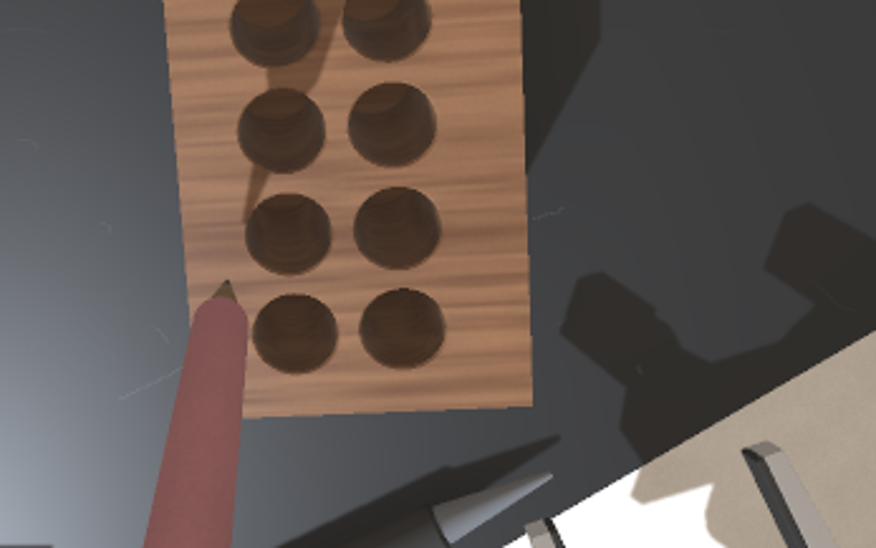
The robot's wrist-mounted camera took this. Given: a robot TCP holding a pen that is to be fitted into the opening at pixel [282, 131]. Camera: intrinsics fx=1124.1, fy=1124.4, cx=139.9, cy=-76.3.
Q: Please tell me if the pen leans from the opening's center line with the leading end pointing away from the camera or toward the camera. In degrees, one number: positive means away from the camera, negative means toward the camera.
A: +9.3
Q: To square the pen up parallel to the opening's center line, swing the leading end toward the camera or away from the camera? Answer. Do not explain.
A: toward
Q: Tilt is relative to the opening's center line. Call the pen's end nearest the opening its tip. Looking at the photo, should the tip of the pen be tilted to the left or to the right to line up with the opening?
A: To the left.
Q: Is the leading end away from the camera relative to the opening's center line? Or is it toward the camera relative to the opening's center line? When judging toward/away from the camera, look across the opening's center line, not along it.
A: away
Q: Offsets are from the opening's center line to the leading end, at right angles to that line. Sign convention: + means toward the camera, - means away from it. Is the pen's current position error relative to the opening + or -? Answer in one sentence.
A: The error is -.
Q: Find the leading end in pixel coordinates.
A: (227, 282)
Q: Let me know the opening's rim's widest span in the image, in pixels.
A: 87 px
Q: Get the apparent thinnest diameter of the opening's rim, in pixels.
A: 82 px
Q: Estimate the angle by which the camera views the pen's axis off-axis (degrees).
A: 18.4°
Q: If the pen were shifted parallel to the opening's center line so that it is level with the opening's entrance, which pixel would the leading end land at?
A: (226, 263)
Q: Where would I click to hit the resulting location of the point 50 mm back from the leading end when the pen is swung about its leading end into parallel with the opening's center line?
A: (232, 459)
